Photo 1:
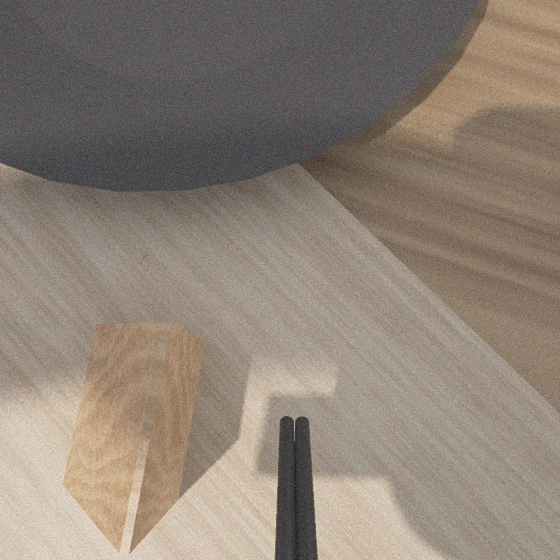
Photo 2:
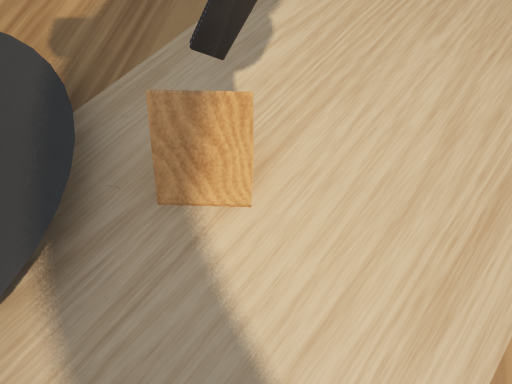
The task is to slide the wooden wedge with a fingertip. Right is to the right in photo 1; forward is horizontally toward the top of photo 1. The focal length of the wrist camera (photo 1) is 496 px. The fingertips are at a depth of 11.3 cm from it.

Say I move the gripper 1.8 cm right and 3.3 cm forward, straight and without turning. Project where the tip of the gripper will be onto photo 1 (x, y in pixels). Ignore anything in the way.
[367, 308]

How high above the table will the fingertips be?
4.4 cm

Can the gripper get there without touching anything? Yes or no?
Yes

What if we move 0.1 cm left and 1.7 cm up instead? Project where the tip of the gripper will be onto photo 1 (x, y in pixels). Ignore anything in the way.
[289, 463]

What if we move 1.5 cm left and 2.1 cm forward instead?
[232, 359]

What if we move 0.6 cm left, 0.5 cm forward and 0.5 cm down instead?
[269, 424]
